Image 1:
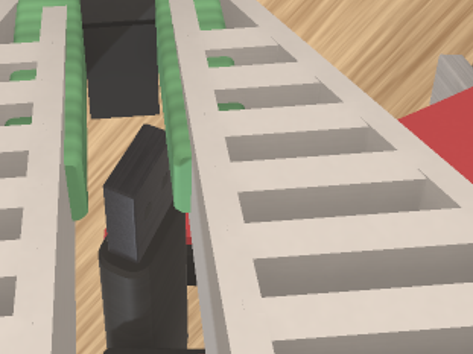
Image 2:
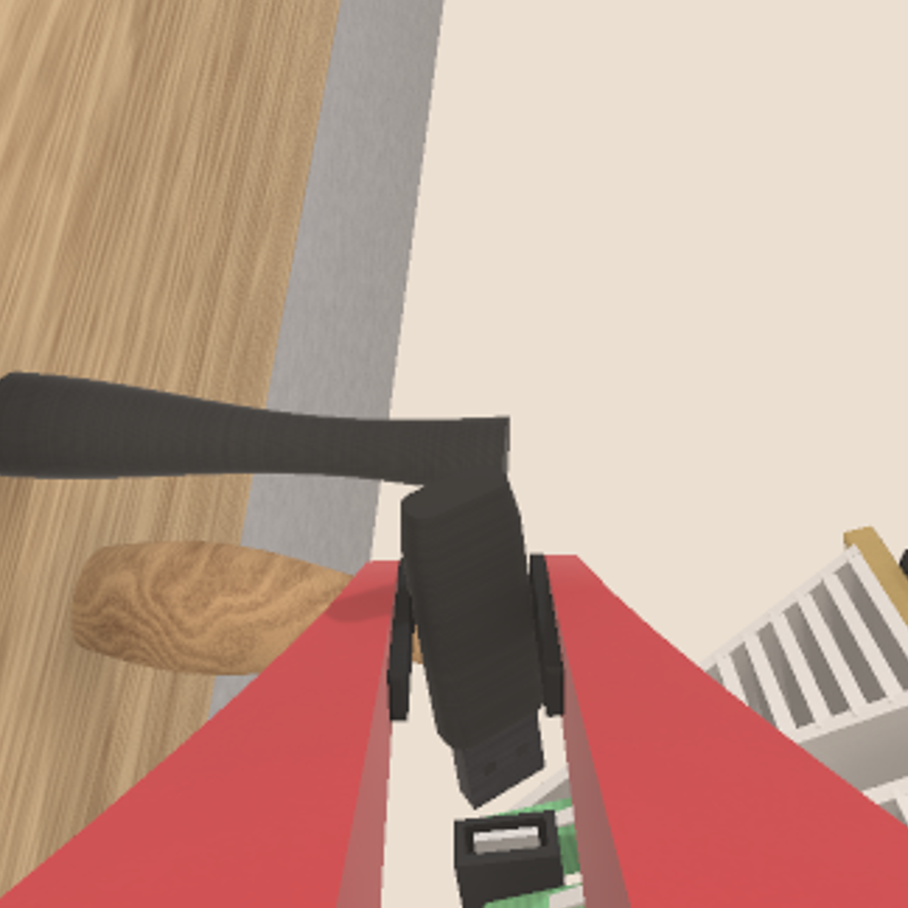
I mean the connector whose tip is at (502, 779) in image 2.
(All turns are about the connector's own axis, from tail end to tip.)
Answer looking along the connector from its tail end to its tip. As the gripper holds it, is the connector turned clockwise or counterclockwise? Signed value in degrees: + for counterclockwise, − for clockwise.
29
